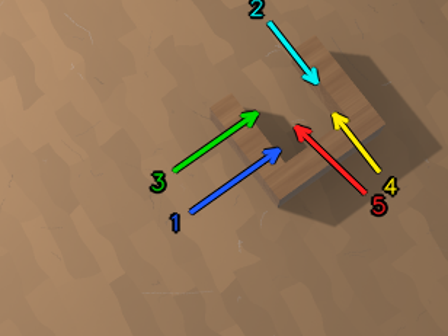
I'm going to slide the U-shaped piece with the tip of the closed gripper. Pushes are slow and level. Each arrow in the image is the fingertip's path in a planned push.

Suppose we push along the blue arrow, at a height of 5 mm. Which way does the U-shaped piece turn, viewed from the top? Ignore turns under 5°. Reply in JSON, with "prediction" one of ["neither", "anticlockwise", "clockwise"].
{"prediction": "neither"}
